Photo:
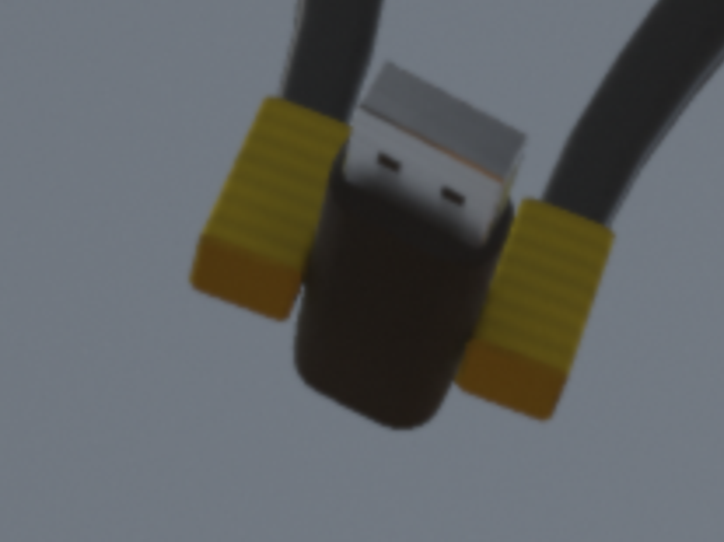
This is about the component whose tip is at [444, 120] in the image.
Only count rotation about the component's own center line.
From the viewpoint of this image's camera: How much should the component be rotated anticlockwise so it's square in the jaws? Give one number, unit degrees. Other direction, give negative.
7

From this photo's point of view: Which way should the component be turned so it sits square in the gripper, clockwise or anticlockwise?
Anticlockwise
